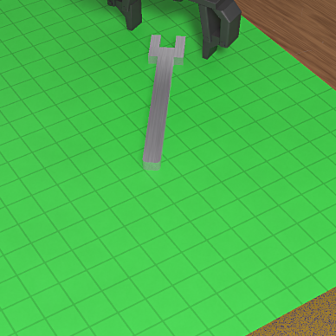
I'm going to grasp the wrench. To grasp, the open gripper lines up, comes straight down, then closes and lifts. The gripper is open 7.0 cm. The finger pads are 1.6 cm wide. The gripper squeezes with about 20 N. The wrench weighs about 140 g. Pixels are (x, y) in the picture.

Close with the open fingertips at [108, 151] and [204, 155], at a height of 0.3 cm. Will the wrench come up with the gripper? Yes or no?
Yes
